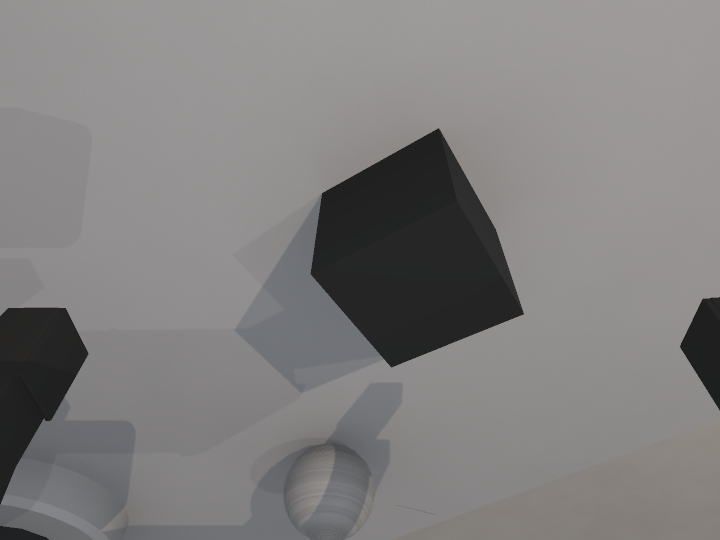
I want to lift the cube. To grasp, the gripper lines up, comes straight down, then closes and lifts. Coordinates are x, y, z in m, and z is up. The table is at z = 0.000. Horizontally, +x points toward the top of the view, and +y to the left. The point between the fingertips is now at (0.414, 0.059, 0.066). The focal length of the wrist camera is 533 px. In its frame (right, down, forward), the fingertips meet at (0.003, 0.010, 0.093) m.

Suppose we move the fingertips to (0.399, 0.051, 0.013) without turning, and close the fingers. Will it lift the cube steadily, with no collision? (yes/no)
yes

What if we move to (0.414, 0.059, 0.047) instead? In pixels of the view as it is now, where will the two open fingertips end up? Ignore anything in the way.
(119, 264) and (643, 254)
